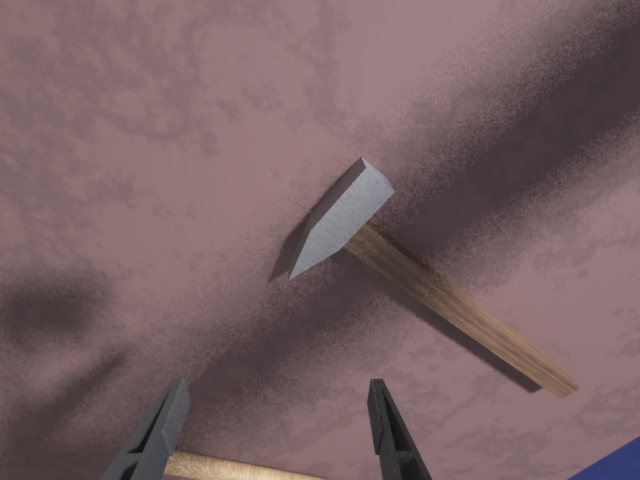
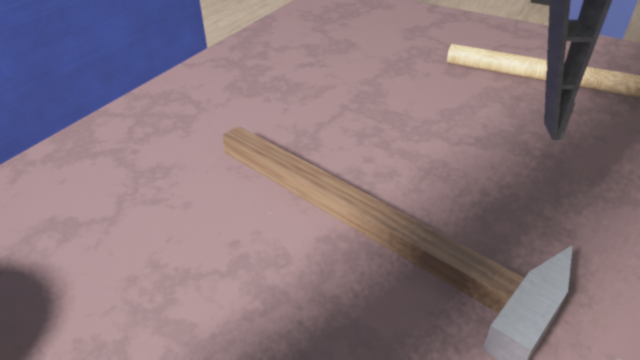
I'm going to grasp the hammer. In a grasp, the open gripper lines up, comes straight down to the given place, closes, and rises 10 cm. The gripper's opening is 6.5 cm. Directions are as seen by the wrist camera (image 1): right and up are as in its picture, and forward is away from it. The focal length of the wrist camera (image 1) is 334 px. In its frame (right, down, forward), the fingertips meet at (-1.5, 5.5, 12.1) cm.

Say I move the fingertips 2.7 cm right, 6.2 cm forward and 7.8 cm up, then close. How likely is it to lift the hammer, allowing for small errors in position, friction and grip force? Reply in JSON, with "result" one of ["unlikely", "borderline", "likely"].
{"result": "likely"}

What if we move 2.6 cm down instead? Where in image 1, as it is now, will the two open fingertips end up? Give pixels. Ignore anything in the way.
(188, 463) and (368, 461)

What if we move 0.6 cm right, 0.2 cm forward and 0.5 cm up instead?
(207, 373) and (384, 373)

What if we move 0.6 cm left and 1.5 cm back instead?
(151, 411) and (357, 411)

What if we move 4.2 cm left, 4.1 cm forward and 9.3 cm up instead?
(134, 159) and (270, 162)
